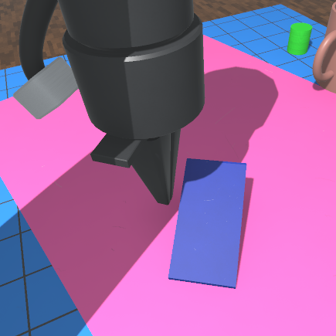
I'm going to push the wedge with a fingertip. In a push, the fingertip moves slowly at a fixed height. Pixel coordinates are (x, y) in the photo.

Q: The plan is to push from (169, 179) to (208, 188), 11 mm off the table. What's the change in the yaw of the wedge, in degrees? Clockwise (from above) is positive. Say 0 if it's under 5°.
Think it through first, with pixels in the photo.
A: In the photo, it goes mostly right.
The center of mass is at (211, 210).
The push's line passes above the center of mass.
Pushing right, above the center of mass, turns it clockwise.
Answer: 22
